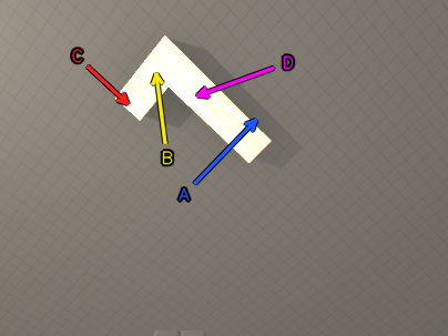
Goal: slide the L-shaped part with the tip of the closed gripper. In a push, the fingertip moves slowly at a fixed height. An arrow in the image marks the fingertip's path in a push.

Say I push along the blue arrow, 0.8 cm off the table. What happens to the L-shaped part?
It slides, and turns counterclockwise by about 30° (seen from above).
